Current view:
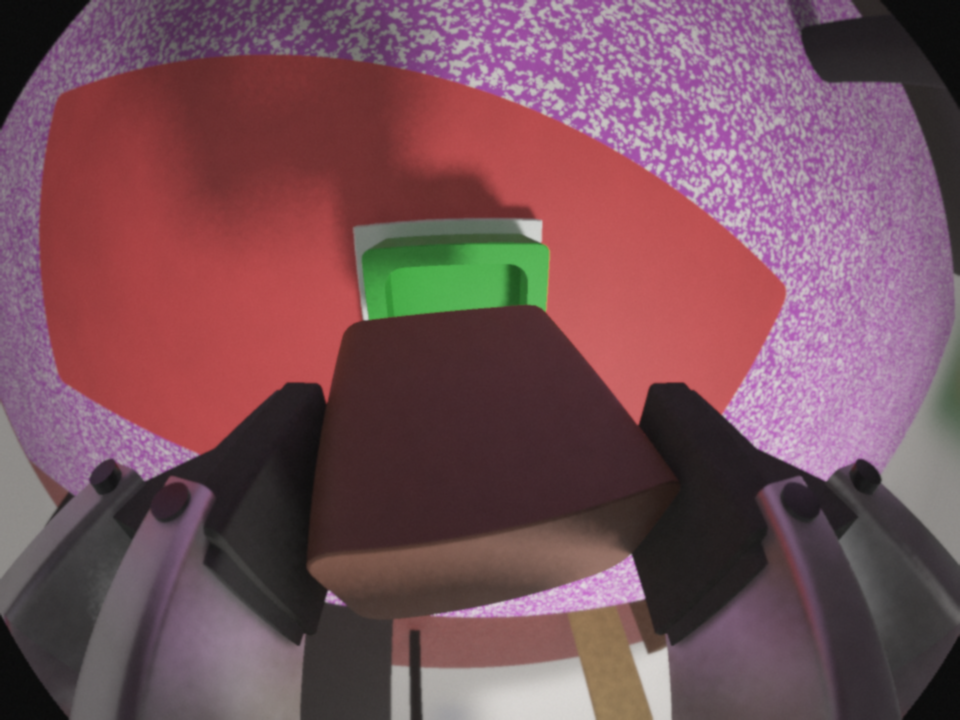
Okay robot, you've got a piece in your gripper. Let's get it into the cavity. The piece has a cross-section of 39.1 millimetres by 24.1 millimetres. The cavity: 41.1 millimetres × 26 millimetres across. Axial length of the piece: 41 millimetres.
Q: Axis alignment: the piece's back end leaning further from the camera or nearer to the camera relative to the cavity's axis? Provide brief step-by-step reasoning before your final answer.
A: Leading end at (449, 366)
30 mm back along its center line: (486, 498)
If it were straight, that would be at (453, 483)
The difference has a component of 19.9 px further from the camera
At about 5.2 px/mm, that's 19.9 / 5.2 = 3.8 mm
Its back end leans asin(3.8 / 30) = 7° that way, so its leading end points nearer to the camera
So: further
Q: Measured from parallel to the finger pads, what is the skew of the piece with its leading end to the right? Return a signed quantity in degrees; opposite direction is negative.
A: -13
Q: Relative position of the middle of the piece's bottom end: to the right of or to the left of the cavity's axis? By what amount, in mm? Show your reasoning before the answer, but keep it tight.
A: Leading end at (449, 366), cavity at (457, 309)
Gap along the axis ≈ 35.6 mm
Pushed straight in, it lands at (448, 309)
Its miss has a component of 8.5 px to the left
Scale that way ≈ 3.46 px/mm
Offset = 8.5 / 3.46 = 2.5 mm
So: 2.5 mm left
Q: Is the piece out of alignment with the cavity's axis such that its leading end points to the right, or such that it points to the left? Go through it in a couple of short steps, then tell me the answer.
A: Leading end at (449, 366)
30 mm back along its center line: (486, 498)
If it were straight, that would be at (453, 483)
The difference has a component of 31.5 px to the right
At about 8.08 px/mm, that's 31.5 / 8.08 = 3.9 mm
Its back end leans asin(3.9 / 30) = 7° that way, so its leading end points to the left
So: left
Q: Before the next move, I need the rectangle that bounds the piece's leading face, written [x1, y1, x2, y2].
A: [336, 302, 551, 424]
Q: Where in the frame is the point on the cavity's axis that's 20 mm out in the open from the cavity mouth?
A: (459, 335)
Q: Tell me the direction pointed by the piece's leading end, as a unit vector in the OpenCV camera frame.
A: [-0.23, -0.57, 0.79]
